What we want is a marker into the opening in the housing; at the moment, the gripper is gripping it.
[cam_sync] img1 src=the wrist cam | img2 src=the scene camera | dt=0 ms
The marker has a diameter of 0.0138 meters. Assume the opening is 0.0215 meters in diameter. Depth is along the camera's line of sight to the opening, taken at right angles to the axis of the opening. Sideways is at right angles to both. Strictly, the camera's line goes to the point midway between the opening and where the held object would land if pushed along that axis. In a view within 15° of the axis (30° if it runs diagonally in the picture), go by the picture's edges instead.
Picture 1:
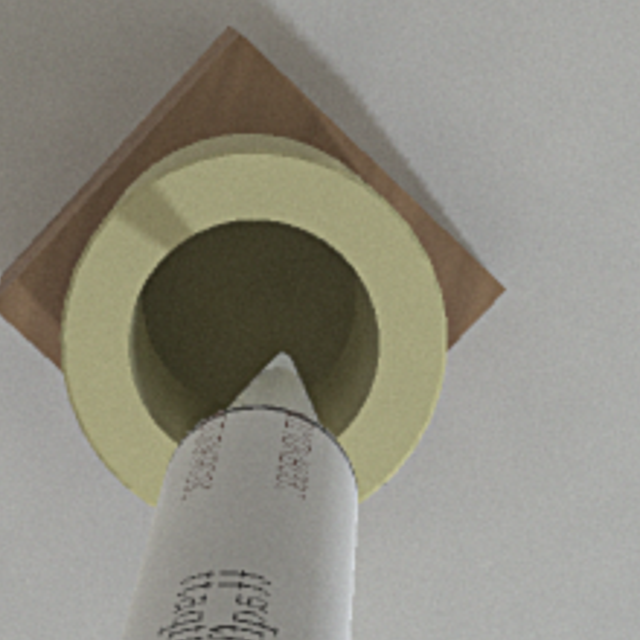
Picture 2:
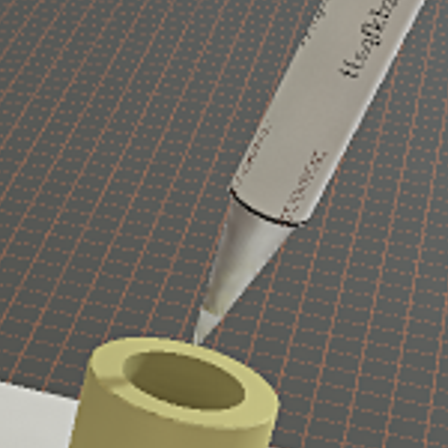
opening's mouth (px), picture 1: [253, 346]
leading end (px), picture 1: [282, 361]
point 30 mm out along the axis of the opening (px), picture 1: [259, 395]
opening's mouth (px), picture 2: [183, 380]
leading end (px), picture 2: [196, 342]
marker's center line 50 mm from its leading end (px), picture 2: [319, 104]
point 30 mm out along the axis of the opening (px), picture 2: [222, 226]
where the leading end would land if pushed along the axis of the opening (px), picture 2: [187, 375]
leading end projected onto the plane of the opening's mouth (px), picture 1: [280, 351]
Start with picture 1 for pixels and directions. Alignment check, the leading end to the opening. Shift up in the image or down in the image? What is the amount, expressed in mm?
up, 0.5 mm
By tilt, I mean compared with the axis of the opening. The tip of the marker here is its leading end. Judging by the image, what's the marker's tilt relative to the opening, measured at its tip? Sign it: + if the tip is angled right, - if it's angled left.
4°
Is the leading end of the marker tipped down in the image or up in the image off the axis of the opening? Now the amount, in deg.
up, 11°
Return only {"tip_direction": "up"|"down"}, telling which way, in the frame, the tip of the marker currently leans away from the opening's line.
{"tip_direction": "up"}
